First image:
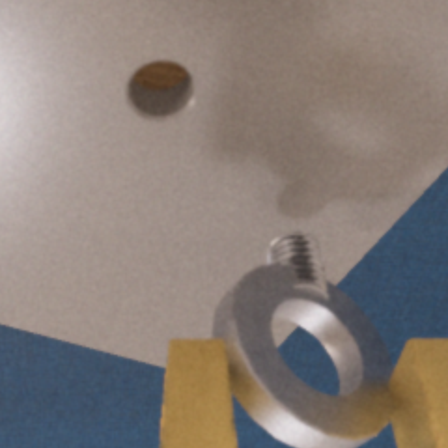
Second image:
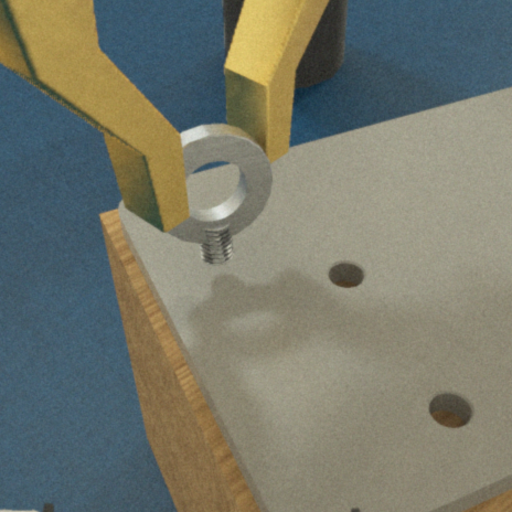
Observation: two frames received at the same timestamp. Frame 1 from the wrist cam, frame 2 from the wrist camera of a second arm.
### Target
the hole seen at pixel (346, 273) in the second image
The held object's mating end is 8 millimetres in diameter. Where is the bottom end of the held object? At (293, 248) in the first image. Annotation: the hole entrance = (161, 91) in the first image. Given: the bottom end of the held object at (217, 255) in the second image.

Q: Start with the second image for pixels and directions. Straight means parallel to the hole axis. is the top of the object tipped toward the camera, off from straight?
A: no
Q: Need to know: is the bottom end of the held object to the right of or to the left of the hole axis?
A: left
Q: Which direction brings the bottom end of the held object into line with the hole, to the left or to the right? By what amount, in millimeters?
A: right, 31 mm
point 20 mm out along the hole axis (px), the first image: (168, 193)
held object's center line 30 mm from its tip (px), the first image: (315, 422)
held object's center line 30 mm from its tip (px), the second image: (207, 143)
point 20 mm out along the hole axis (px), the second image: (352, 208)
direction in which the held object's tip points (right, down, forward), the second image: [0.02, 0.74, 0.68]
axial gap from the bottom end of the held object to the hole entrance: 6 mm
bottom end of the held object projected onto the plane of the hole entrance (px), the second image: (218, 274)
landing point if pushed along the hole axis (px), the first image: (288, 220)
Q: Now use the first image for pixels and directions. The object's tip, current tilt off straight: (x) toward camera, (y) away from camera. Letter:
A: x
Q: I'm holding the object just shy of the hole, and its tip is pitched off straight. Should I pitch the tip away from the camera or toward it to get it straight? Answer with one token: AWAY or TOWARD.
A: AWAY
